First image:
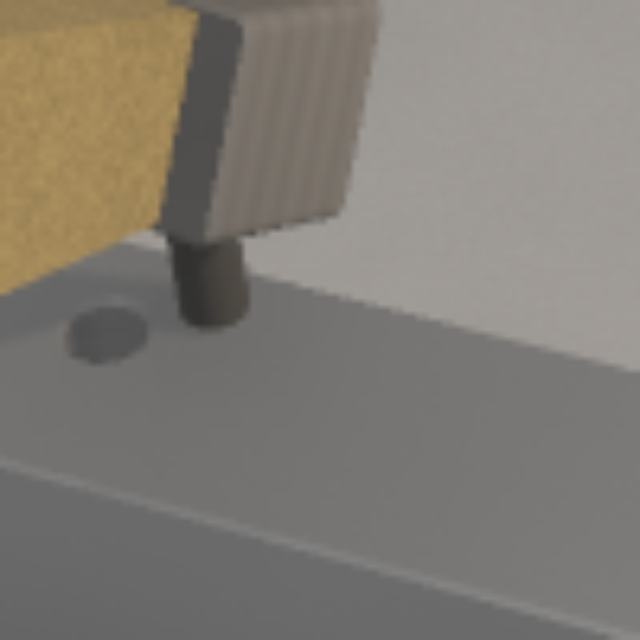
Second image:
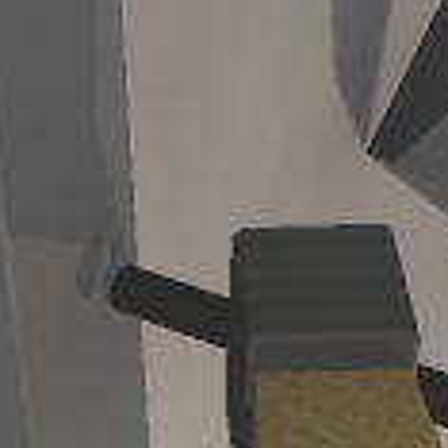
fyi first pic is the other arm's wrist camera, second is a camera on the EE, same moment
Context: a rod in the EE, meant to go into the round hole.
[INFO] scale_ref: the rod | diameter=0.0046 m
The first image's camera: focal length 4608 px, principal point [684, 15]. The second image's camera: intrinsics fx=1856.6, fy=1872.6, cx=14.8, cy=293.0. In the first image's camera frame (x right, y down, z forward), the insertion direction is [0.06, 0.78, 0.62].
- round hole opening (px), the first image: [105, 329]
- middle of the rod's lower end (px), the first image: [215, 310]
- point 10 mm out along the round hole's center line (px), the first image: [83, 212]
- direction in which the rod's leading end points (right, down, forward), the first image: [0.06, 0.78, 0.63]
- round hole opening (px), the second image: [93, 264]
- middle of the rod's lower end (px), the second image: [119, 285]
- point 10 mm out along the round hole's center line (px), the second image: [190, 297]
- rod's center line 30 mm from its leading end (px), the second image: [413, 388]
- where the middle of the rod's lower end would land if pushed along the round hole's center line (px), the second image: [117, 285]
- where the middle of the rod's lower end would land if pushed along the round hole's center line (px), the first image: [216, 312]

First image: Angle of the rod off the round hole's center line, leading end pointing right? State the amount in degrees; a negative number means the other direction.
0

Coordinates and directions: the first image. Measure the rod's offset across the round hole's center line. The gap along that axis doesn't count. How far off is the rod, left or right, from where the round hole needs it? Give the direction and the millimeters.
7 mm right

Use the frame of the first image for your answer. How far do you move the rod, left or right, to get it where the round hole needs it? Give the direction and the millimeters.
7 mm left

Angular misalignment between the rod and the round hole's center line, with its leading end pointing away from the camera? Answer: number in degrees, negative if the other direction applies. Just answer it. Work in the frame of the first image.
0
